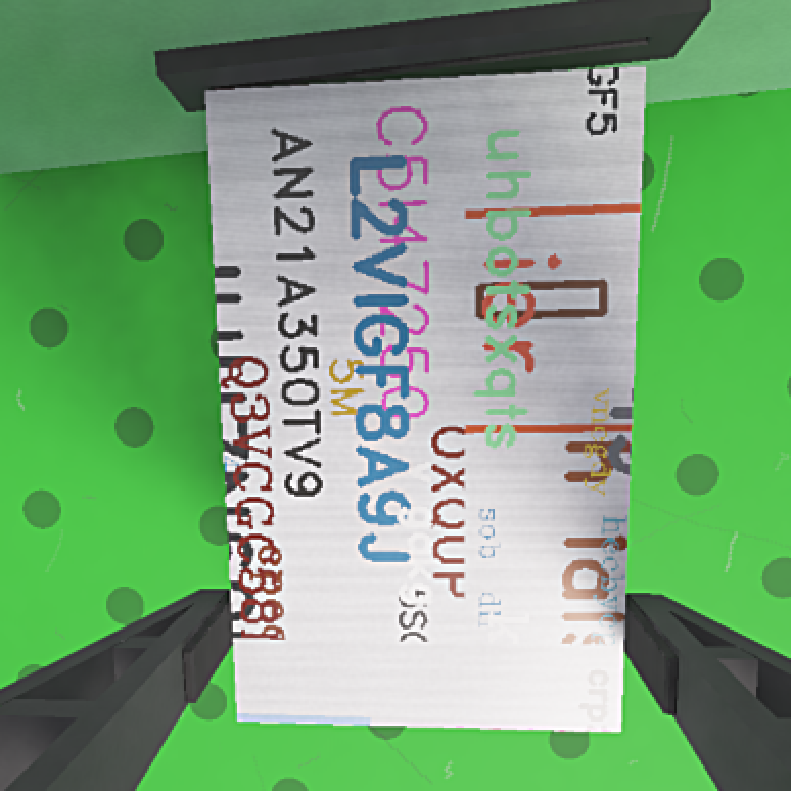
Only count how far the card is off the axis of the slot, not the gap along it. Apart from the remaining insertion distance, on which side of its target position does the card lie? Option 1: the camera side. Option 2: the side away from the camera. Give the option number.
1
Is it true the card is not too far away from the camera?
Yes
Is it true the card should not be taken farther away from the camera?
No
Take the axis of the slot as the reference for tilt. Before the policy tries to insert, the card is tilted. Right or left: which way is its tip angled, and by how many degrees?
Right, 3.9 degrees
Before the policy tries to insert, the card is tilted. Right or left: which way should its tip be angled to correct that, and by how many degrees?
Left, 3.9 degrees
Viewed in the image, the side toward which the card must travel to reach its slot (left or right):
Right
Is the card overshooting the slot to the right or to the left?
left
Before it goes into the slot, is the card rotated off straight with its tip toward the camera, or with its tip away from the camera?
It's rotated with its tip toward the camera.
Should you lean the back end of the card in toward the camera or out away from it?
toward
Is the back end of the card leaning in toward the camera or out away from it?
away
